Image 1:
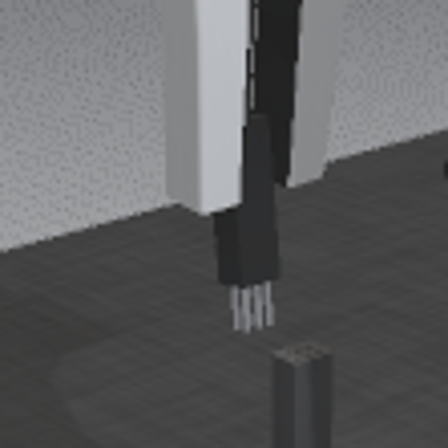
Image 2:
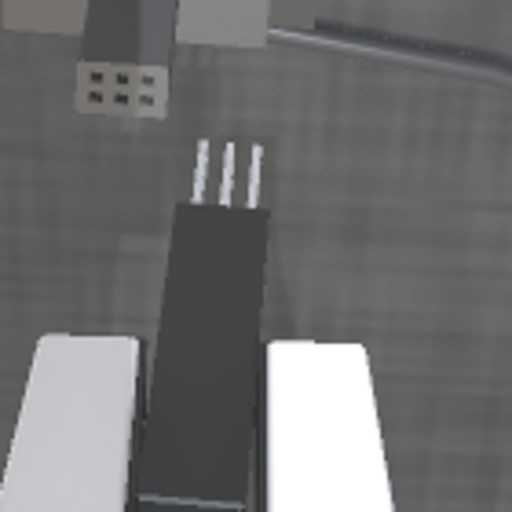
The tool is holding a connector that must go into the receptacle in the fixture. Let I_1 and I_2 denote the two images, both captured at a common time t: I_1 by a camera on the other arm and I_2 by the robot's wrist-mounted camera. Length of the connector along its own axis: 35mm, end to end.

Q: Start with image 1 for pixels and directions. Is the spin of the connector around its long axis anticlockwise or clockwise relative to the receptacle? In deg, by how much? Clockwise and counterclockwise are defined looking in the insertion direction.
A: 1.6 degrees anticlockwise
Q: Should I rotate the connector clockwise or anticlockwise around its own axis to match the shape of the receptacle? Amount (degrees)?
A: 1.6 degrees clockwise
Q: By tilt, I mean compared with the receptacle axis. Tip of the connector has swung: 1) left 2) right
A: 2
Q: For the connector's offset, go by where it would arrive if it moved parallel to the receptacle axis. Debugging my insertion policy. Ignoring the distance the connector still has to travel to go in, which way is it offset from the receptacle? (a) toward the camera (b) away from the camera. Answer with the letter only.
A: a
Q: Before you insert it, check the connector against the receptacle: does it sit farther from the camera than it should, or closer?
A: Closer
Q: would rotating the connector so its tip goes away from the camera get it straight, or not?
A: yes
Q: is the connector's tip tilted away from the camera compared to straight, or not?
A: no
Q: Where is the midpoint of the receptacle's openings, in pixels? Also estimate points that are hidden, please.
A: (302, 352)
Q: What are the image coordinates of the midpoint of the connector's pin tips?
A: (254, 327)
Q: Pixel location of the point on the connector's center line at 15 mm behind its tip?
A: (246, 239)
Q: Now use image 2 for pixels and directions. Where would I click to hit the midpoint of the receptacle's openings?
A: (121, 89)
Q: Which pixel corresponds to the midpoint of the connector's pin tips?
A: (230, 154)
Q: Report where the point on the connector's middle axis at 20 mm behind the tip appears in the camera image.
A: (209, 345)
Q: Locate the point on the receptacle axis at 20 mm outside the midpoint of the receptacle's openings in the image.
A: (99, 242)
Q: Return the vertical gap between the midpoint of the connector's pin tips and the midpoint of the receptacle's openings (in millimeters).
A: 7.6
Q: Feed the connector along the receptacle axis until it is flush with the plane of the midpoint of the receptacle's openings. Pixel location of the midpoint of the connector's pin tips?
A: (233, 99)
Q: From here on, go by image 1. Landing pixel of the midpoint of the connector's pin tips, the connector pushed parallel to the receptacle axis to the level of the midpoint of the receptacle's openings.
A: (254, 368)
